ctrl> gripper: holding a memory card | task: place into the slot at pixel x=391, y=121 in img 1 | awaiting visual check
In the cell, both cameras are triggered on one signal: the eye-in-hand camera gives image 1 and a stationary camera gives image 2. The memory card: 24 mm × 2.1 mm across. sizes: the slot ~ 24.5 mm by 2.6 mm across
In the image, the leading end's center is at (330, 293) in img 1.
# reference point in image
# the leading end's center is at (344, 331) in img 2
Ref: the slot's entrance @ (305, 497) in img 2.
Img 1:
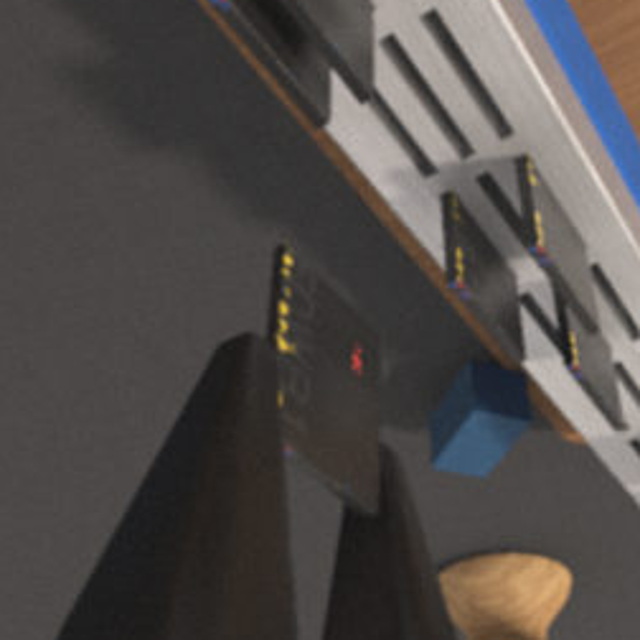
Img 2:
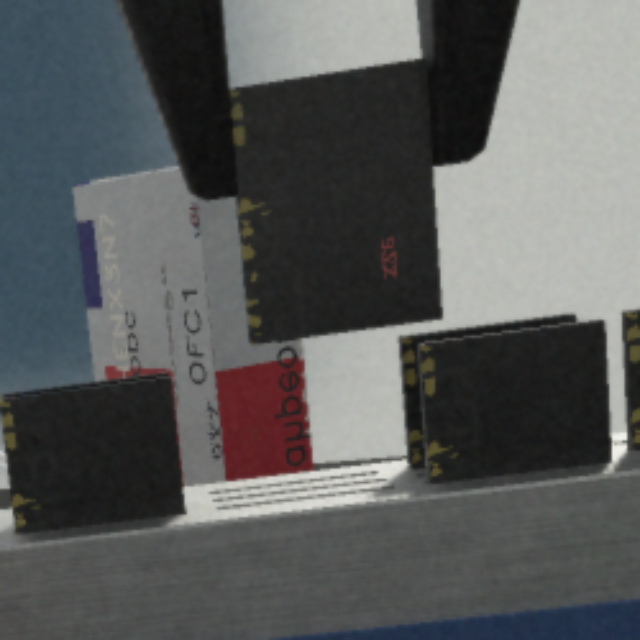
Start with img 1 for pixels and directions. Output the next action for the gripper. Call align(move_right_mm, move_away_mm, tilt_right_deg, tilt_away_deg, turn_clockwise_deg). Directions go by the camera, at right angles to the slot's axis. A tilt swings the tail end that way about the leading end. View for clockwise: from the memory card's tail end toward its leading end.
align(9.1, -12.1, 1, -1, 0)
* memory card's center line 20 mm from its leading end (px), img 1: (325, 404)
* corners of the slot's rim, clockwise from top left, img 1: (336, 65), (352, 56), (439, 172), (425, 179)
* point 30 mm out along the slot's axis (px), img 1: (395, 267)
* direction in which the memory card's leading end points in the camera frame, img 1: [0.00, -0.84, 0.54]
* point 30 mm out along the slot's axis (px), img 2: (286, 281)
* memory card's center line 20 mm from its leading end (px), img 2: (332, 172)
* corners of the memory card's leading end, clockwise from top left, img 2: (248, 343), (439, 318), (443, 319), (250, 345)
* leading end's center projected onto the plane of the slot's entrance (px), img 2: (359, 511)
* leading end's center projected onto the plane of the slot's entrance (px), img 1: (332, 184)
